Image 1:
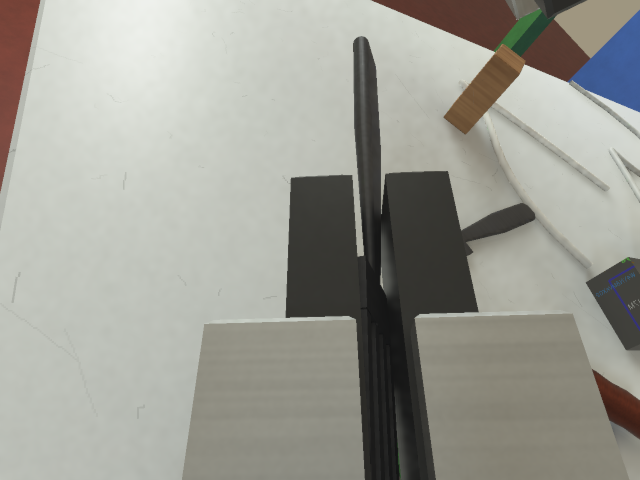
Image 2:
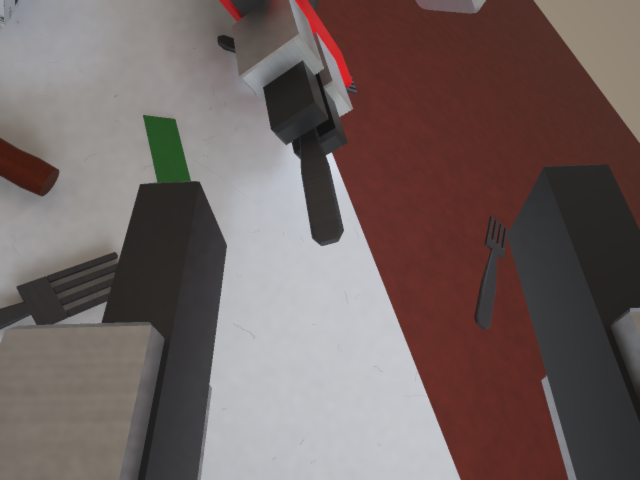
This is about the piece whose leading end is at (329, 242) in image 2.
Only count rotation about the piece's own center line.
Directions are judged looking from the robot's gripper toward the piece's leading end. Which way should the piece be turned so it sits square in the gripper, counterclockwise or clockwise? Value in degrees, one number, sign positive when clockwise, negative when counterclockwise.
17

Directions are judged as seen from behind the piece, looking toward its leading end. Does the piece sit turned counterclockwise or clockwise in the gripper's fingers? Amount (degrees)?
17 degrees counterclockwise

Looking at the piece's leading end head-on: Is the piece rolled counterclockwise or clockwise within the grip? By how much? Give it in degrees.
17 degrees clockwise

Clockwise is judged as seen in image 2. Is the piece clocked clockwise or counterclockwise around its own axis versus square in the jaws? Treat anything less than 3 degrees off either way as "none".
clockwise
